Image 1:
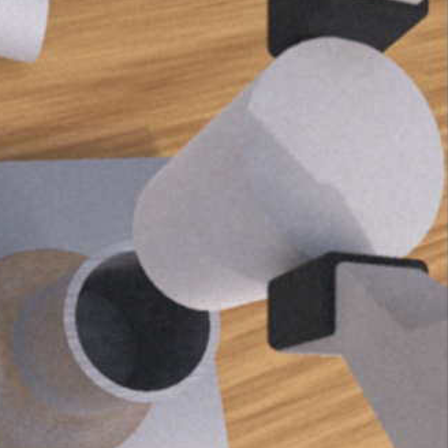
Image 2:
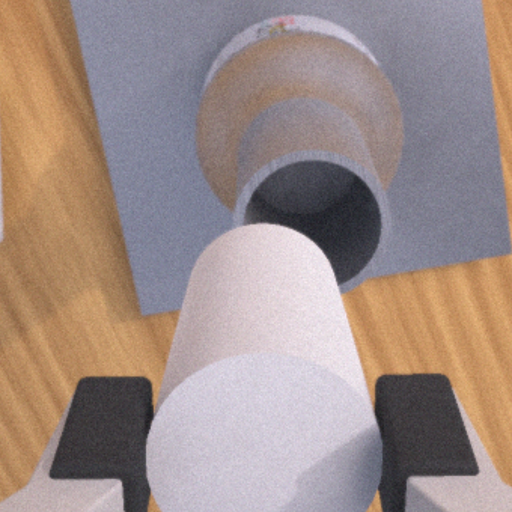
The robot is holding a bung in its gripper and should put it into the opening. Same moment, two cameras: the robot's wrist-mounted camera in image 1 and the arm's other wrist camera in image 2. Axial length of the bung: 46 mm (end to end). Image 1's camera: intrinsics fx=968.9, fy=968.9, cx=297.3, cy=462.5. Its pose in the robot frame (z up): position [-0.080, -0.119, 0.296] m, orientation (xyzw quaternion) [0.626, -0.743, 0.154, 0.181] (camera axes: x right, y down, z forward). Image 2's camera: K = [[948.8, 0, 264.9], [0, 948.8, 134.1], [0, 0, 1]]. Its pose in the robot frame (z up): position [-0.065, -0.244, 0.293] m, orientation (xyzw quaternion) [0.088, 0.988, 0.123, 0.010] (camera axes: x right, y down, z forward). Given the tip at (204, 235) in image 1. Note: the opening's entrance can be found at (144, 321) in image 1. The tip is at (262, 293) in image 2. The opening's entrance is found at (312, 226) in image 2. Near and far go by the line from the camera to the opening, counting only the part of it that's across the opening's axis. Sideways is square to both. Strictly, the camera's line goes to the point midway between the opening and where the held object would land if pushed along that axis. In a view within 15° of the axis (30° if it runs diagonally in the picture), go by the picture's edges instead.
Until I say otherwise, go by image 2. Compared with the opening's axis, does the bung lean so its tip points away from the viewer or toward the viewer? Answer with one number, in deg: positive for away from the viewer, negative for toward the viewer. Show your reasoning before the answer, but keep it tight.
If it were straight, the bung would be seen about 24° from end-on
It's seen about 24° from end-on
Its back end leans 24 - 24 = 0°
So: 0

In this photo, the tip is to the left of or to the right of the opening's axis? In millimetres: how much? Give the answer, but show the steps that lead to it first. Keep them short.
Tip at (262, 293), opening at (312, 226)
Gap along the axis ≈ 30.6 mm
Pushed straight in, it lands at (262, 228)
Its miss has a component of 49.8 px to the left
Scale that way ≈ 5.22 px/mm
Offset = 49.8 / 5.22 = 9.5 mm
So: Left, 9.5 mm

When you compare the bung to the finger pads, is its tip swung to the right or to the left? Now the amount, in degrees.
0°
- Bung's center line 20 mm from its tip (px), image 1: (257, 206)
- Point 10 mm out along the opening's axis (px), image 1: (162, 313)
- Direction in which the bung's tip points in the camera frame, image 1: [-0.46, 0.00, 0.89]
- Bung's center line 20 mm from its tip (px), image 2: (263, 352)
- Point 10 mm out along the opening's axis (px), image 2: (315, 245)
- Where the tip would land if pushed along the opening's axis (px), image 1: (143, 270)
